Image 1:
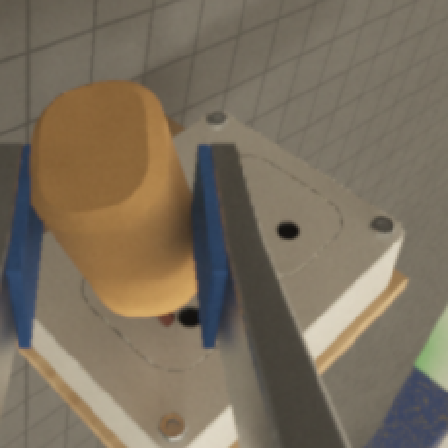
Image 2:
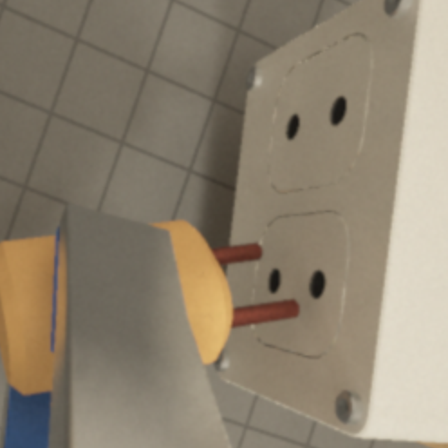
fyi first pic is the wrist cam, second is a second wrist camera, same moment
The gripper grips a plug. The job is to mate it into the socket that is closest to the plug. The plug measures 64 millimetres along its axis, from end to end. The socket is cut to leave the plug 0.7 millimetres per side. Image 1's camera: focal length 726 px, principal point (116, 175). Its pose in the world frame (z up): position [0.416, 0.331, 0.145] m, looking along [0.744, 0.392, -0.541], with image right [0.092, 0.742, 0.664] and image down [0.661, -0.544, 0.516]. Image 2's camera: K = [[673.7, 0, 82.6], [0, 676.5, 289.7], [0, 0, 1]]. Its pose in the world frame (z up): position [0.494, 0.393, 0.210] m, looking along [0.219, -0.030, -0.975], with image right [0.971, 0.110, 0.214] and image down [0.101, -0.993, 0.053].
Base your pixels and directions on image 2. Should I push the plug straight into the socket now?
No. Tilt the plug's back end 14 deg up in the image, pivoting on its tip. Turn it 42 deg counterclockwise, as seen from its back end. Move the plug 1 mm down in the image. Then guide it straight in.
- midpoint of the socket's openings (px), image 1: (163, 293)
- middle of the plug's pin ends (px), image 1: (164, 283)
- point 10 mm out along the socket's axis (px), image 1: (161, 271)
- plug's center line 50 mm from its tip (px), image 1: (113, 184)
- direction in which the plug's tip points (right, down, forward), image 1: [0.26, 0.51, 0.82]
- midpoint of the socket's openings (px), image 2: (294, 282)
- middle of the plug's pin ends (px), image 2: (277, 278)
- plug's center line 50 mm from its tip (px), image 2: (65, 309)
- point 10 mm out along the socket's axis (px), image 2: (255, 278)
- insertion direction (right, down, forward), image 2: [0.97, 0.10, 0.22]
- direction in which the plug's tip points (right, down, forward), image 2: [0.97, -0.14, 0.22]
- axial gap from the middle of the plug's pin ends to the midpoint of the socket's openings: 5 mm
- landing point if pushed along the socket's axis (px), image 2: (295, 280)
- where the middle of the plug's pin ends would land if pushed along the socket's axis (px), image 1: (165, 293)
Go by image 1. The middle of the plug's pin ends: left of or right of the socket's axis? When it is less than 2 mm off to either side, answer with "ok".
ok
